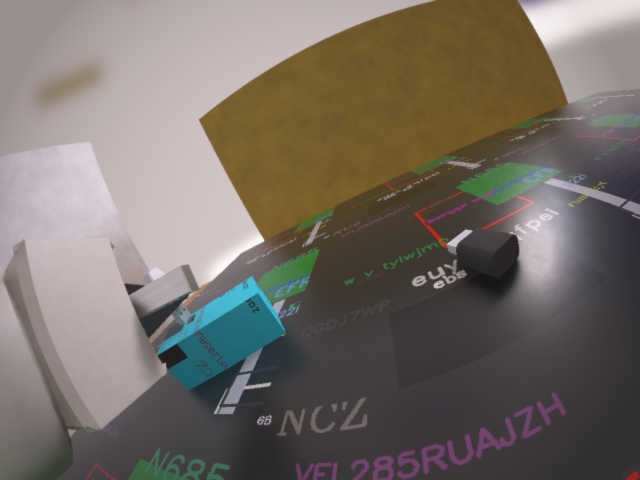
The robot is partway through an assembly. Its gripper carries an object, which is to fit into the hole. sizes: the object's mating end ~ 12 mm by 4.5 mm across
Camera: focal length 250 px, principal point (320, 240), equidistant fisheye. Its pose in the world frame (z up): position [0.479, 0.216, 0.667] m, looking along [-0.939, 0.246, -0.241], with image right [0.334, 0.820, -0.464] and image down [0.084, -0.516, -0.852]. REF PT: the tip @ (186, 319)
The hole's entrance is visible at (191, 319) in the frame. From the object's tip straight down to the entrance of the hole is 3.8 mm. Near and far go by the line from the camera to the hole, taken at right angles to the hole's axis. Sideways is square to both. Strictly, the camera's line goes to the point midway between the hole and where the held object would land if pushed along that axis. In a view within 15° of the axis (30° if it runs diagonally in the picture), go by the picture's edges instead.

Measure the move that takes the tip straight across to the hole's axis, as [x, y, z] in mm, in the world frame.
[-8.6, 0.1, 0.0]

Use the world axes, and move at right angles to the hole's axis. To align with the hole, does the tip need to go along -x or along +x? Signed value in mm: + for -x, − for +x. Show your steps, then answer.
Move right ≈ 3.3 mm, along [-0.37, 0.93, 0.00]
Move to the far side ≈ 7.9 mm, along [-0.93, -0.37, 0.00]
x: 3.3 × -0.37 + 7.9 × -0.93 = -8.6 mm
Answer: +8.6

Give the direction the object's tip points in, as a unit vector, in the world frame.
[0.00, 0.06, -1.00]

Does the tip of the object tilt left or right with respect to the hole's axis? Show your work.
Tip at (186, 319)
30 mm back along its center line: (157, 283)
If it were straight, that would be at (159, 282)
The difference has a component of 2.5 px left
At about 1.47 px/mm, that's 2.5 / 1.47 = 1.7 mm
Its top leans asin(1.7 / 30) = 3° that way, so its tip points right
Answer: right

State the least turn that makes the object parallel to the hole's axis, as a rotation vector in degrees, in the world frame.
[-3, 0, 0]

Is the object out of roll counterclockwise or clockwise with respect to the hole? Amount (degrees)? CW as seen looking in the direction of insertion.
Unclear from this view: somewhere between 26 degrees clockwise and 2 degrees counterclockwise. A closer look or another angle would help.

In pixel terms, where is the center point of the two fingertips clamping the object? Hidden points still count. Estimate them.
(174, 298)

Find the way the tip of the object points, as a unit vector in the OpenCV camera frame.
[0.51, 0.82, 0.26]

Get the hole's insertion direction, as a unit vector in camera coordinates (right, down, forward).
[0.46, 0.85, 0.24]

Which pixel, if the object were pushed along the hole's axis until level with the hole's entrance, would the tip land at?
(189, 324)
